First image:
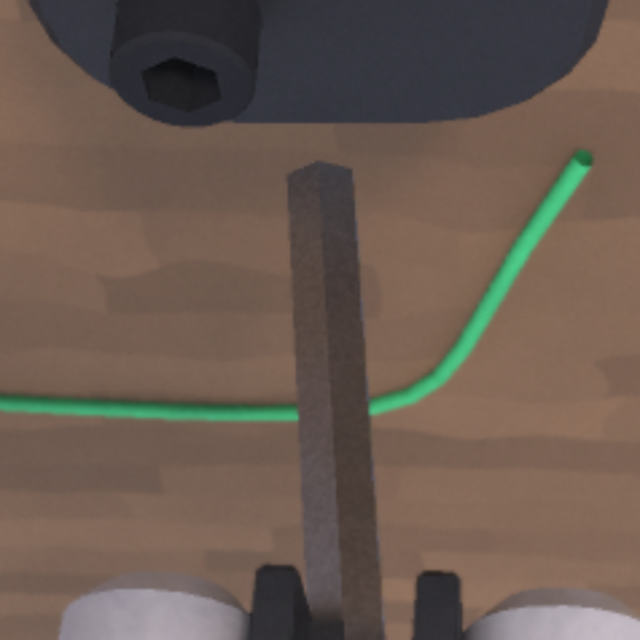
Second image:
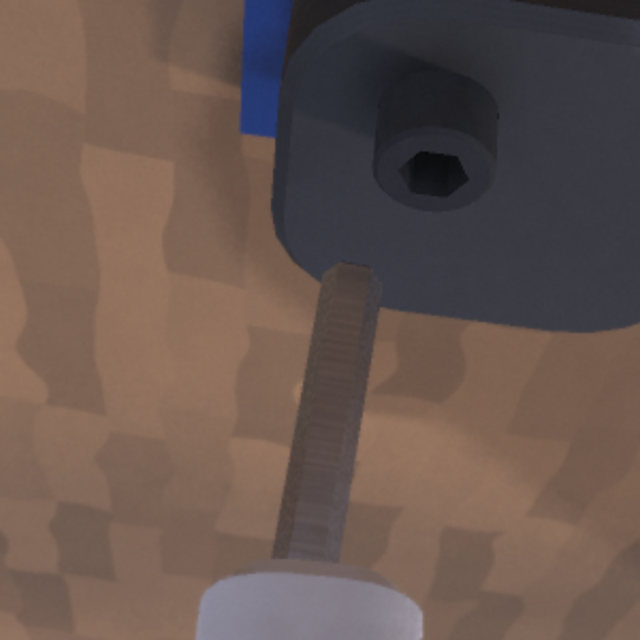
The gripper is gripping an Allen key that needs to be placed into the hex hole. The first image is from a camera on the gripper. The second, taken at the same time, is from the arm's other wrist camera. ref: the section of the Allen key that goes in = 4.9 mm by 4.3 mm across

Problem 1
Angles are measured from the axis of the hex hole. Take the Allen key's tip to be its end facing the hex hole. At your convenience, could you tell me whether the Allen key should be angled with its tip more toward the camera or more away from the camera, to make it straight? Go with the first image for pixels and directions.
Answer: Away

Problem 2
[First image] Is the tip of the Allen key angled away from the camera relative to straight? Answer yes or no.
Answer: no

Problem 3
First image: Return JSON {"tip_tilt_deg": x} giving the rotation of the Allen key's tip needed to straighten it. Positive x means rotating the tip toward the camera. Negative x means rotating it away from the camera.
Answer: {"tip_tilt_deg": -1.9}

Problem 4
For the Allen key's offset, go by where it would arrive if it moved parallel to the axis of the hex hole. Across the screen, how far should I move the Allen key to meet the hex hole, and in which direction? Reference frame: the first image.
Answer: 9.5 mm to the left

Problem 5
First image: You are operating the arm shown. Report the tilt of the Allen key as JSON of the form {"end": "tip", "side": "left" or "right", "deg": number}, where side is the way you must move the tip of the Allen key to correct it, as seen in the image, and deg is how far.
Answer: {"end": "tip", "side": "right", "deg": 6.0}

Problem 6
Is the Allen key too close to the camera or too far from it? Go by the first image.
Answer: Too far
